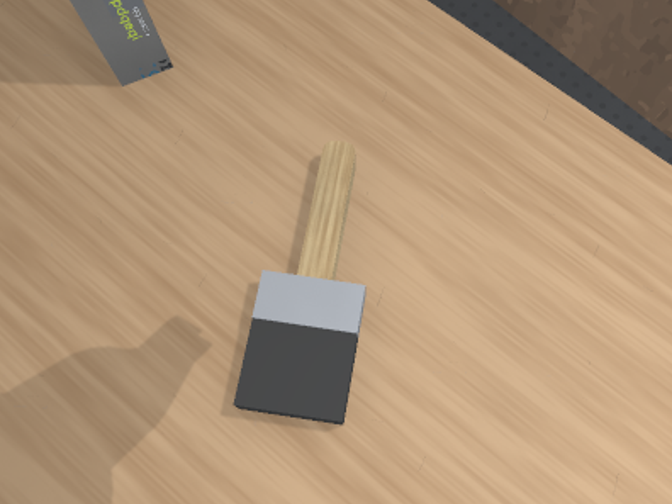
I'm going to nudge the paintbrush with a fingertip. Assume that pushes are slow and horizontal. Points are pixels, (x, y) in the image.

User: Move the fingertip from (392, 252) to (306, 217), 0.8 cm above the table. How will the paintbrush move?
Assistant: It slides, and turns counterclockwise by about 20° (seen from above).
